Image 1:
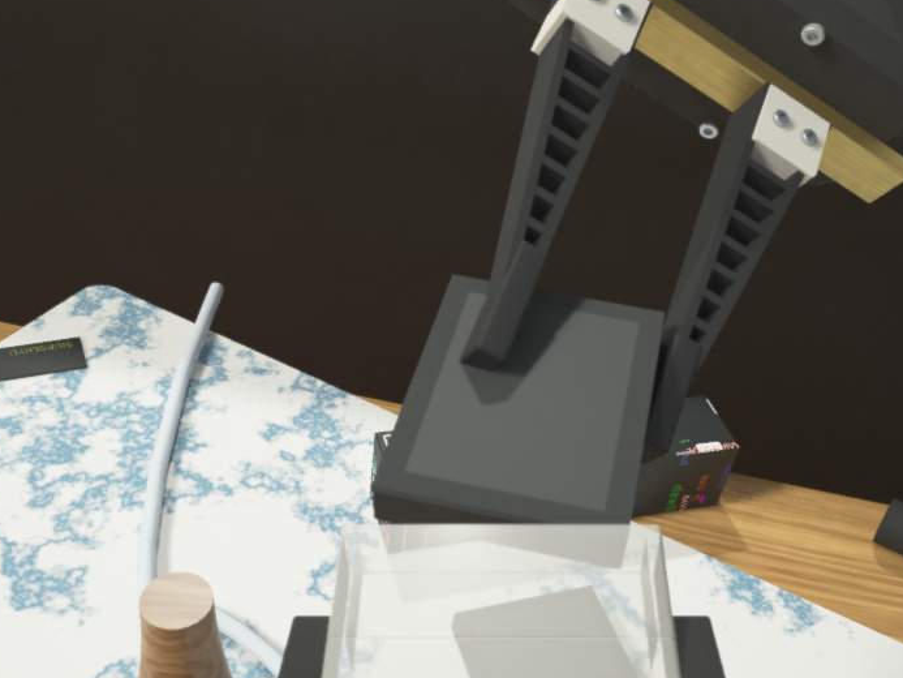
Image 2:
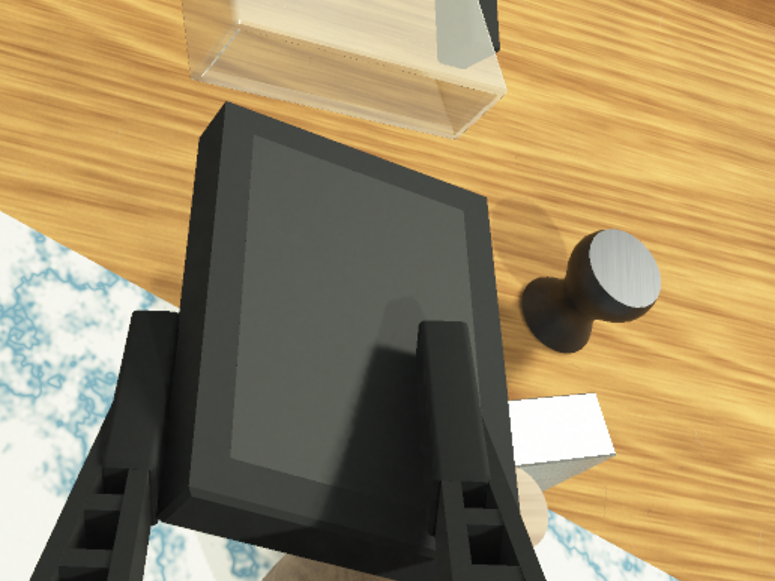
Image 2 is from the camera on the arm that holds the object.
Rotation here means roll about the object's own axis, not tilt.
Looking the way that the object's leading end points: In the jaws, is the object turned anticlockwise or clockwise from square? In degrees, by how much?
clockwise, 27°
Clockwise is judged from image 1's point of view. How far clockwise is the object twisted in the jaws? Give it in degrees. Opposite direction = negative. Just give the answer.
-27
